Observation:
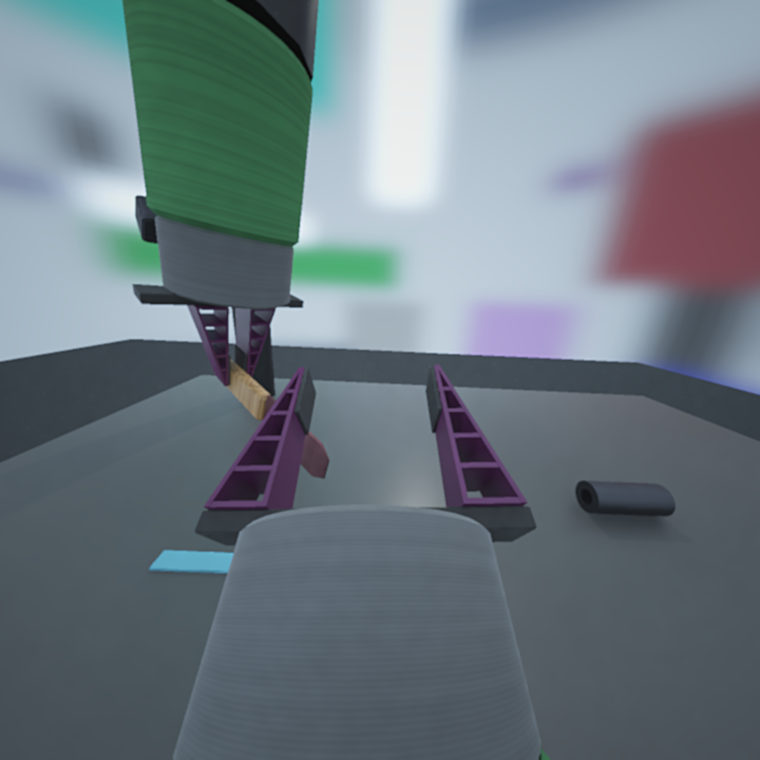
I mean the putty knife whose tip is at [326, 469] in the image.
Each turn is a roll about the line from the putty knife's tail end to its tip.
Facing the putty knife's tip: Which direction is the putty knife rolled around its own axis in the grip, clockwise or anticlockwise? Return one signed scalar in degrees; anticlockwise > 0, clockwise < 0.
-6
